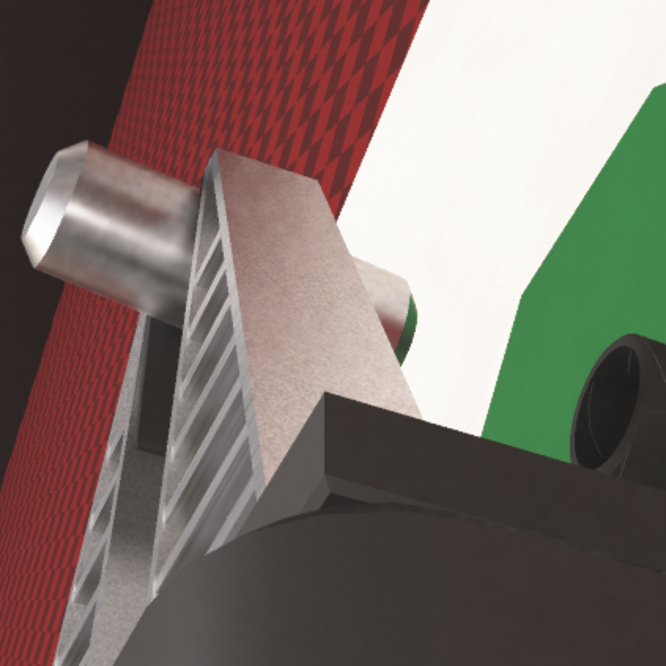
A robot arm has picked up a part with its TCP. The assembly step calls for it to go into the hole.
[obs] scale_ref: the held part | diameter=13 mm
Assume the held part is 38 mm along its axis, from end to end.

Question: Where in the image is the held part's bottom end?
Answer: [395, 345]

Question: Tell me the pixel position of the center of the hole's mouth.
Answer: [606, 407]

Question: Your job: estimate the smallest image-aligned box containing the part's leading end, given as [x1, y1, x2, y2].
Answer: [373, 303, 417, 387]

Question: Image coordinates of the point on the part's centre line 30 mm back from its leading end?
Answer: [116, 227]

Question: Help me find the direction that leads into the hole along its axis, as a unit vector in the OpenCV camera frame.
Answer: [0.93, 0.31, 0.22]

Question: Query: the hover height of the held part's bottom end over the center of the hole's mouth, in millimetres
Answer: 22.8 mm

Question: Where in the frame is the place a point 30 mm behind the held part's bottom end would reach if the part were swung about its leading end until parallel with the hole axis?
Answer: [106, 247]

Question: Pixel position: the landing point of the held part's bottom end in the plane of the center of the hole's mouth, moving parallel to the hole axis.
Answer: [600, 415]

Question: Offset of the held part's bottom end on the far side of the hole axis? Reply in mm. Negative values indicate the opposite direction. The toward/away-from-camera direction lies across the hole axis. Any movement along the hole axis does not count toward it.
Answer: 0.7

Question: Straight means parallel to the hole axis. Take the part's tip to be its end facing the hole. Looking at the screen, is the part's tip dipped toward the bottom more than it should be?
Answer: Yes

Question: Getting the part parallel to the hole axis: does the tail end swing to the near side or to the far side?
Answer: Far side

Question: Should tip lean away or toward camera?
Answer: toward

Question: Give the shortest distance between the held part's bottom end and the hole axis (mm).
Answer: 1.2 mm
